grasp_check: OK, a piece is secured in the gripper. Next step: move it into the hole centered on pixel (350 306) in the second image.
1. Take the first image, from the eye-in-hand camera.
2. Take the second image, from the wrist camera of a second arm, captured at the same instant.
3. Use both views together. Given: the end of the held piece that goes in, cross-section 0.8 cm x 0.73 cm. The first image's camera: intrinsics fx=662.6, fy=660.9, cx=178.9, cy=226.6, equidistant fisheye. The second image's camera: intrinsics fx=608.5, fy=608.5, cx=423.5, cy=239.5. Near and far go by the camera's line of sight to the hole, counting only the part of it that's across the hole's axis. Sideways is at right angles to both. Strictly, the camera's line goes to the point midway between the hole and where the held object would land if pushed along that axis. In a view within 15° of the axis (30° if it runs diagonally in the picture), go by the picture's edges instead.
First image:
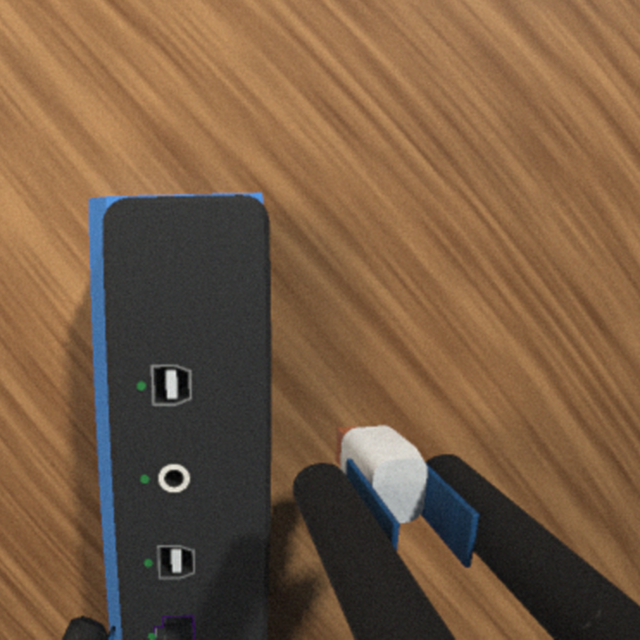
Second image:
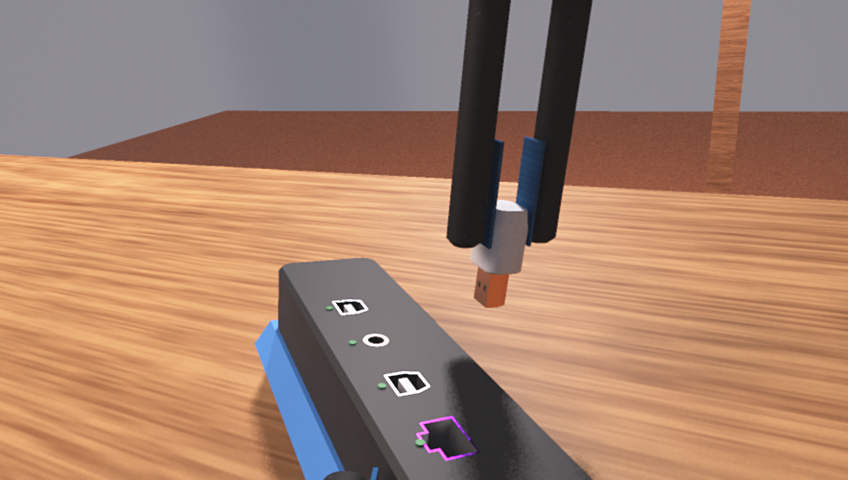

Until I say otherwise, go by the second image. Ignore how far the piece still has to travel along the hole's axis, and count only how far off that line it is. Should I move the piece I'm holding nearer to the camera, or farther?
I should move it nearer.
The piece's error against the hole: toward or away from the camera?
Away
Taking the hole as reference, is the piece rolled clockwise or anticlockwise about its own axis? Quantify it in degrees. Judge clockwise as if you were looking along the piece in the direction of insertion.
clockwise, 1 degree
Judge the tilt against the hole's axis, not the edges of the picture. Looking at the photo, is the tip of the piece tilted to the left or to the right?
To the left.
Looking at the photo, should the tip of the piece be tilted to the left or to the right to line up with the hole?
To the right.
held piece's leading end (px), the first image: (351, 443)
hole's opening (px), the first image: (171, 385)
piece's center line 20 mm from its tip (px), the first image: (379, 472)
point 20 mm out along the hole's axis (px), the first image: (170, 409)
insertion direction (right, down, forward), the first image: [0.00, 0.00, 1.00]
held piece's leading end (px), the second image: (489, 302)
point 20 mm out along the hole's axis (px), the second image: (353, 245)
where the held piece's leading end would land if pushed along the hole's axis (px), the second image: (488, 312)
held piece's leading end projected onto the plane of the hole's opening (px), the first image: (347, 438)
